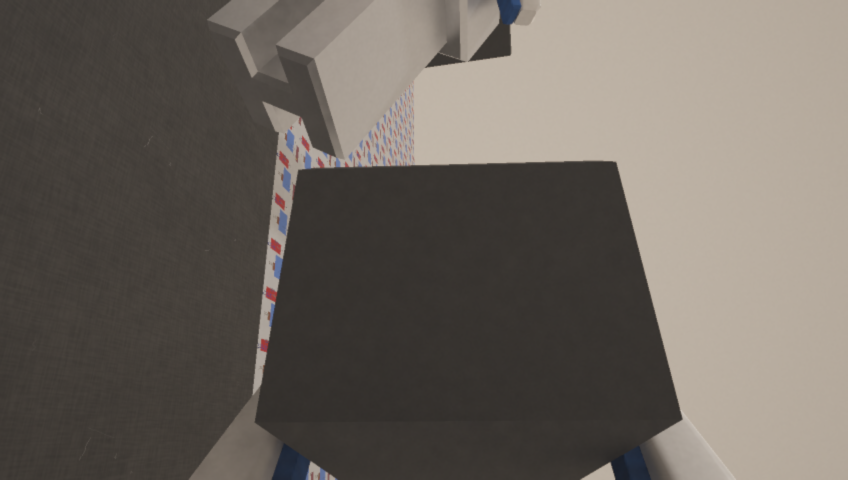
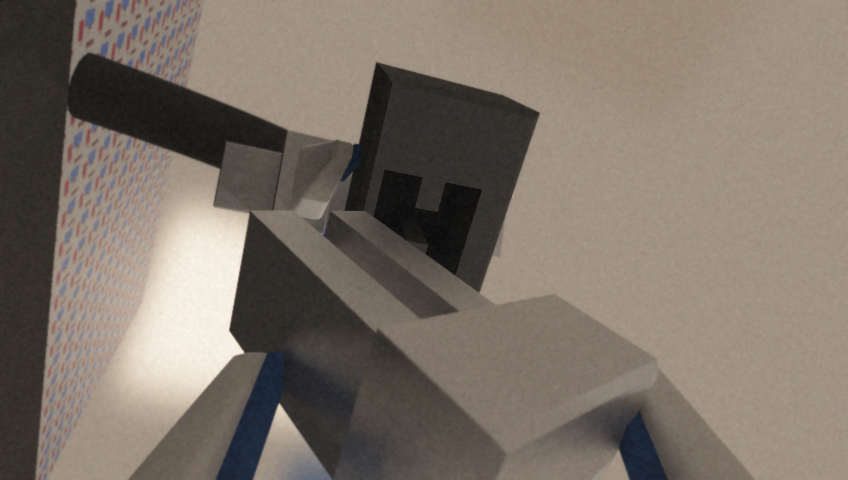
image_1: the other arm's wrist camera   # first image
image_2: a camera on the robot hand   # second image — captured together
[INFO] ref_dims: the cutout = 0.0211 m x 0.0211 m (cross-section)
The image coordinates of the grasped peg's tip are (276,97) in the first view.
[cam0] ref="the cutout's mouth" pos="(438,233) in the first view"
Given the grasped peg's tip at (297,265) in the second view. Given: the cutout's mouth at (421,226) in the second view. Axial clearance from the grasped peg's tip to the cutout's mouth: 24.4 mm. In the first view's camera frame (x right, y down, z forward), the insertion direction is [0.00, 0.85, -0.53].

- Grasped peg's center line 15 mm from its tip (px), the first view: (334,41)
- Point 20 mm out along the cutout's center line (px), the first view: (436,120)
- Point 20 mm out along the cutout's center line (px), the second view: (439,269)
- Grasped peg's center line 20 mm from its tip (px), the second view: (367,335)
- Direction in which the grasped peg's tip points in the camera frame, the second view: [-0.63, -0.44, 0.64]
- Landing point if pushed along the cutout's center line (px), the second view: (304,211)
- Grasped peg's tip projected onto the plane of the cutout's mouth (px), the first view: (247,231)
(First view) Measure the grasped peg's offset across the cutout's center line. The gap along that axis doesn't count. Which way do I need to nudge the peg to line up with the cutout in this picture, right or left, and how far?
Right, 24 mm
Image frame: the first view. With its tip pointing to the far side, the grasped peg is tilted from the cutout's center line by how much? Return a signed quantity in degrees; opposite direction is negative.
8.1
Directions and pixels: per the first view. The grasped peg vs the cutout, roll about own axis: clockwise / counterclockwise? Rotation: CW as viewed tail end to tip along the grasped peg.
Clockwise
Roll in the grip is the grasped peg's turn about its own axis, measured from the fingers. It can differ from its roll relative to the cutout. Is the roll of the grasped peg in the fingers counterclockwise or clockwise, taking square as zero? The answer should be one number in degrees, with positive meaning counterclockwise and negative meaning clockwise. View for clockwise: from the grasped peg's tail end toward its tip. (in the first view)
-22.3
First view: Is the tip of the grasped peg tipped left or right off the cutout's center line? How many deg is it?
29.9 degrees left
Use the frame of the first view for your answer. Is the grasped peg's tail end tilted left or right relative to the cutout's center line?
Right
